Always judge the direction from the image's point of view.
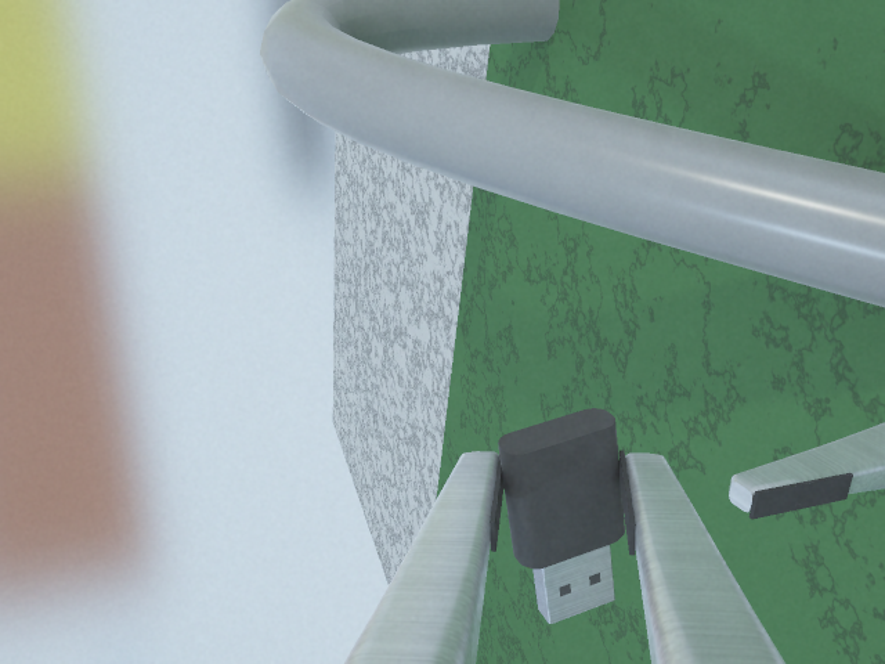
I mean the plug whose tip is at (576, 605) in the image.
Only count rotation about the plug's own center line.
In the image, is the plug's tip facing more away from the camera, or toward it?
Away
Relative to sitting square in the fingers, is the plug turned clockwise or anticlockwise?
Anticlockwise
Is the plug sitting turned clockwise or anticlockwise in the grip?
Anticlockwise
